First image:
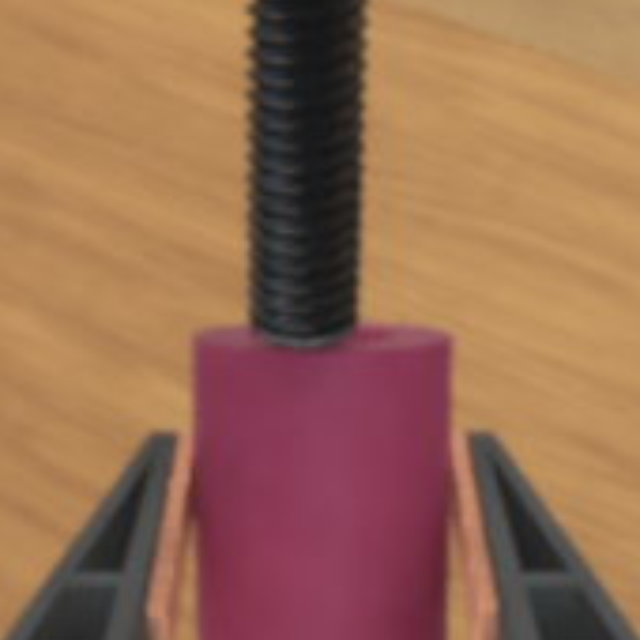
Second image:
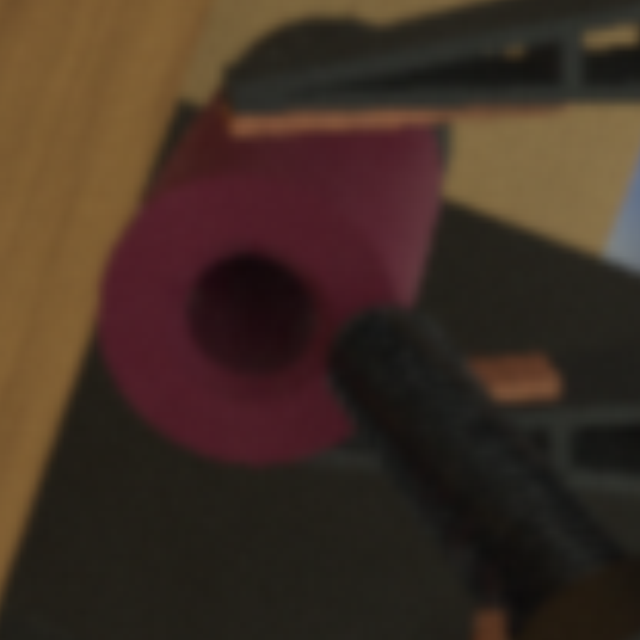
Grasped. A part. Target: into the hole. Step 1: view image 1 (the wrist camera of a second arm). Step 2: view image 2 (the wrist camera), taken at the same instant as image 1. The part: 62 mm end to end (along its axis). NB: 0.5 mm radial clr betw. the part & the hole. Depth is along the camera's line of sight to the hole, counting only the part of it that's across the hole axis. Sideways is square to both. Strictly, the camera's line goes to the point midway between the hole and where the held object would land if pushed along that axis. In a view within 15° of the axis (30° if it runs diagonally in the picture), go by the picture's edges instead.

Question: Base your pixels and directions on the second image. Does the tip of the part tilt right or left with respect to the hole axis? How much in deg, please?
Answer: 21° left
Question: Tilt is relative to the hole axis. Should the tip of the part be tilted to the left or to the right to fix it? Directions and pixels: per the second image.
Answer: The tip should be tilted to the right.
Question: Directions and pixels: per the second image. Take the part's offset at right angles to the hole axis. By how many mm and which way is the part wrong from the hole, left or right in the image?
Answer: 11.1 mm right
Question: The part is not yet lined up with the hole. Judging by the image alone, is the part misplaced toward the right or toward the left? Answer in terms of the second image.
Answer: Toward the right
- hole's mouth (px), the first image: (322, 334)
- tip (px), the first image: (303, 323)
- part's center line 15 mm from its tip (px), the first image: (305, 164)
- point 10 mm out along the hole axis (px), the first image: (322, 231)
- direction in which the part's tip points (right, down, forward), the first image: [-0.02, 0.90, 0.43]
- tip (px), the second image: (381, 358)
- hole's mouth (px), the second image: (247, 323)
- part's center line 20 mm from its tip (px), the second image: (460, 460)
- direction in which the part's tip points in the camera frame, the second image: [-0.41, -0.34, 0.85]
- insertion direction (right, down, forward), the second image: [-0.02, -0.37, 0.93]
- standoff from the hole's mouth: 2.3 mm
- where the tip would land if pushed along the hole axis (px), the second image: (384, 347)
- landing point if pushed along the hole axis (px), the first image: (303, 349)
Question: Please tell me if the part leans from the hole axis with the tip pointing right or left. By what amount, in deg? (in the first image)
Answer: 1° left
